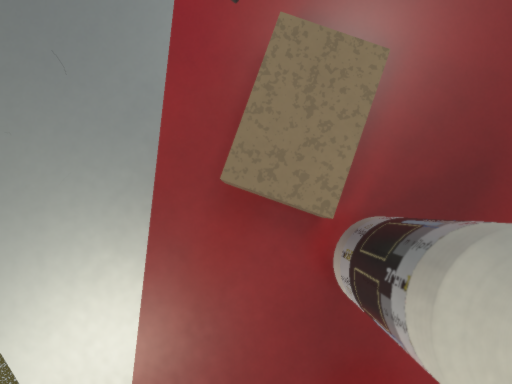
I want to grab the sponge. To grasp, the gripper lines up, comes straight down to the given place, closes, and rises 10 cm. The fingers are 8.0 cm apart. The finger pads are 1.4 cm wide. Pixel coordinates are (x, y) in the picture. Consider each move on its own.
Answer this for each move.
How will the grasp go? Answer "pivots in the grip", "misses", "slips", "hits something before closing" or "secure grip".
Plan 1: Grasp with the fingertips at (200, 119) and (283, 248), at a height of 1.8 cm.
slips
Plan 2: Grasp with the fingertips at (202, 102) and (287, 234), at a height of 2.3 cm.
slips
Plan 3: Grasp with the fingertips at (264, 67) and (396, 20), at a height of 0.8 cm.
hits something before closing
